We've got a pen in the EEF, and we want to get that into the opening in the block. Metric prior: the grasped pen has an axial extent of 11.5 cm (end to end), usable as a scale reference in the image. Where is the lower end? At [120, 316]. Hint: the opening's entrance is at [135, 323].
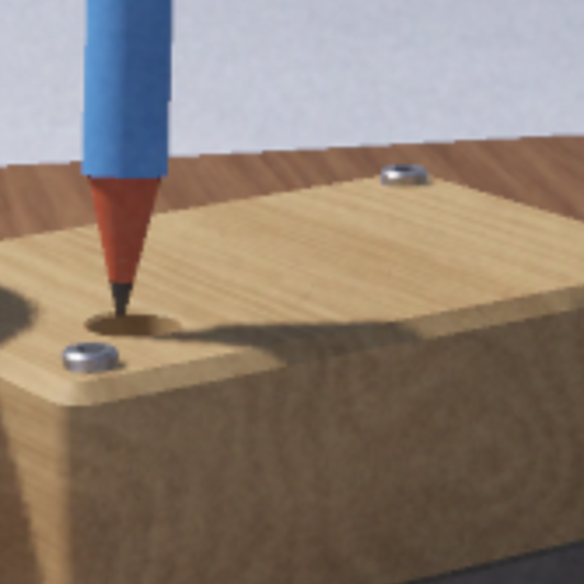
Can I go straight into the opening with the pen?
No. Swing the pen's rear end 3 deg left and 9 deg toward the camera, pivoting on its lower end. Move the pen 1.3 mm right and 4.4 mm away from the camera. Then push it straight in.
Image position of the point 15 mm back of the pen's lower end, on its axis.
[125, 147]
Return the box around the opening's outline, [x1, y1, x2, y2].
[87, 310, 183, 336]
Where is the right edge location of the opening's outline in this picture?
[183, 322]
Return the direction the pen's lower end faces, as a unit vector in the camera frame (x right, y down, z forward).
[-0.02, 0.98, 0.19]
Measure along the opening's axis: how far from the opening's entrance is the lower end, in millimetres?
1.9 mm
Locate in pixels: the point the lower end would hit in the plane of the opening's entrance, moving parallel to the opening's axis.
[121, 336]
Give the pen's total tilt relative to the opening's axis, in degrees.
9
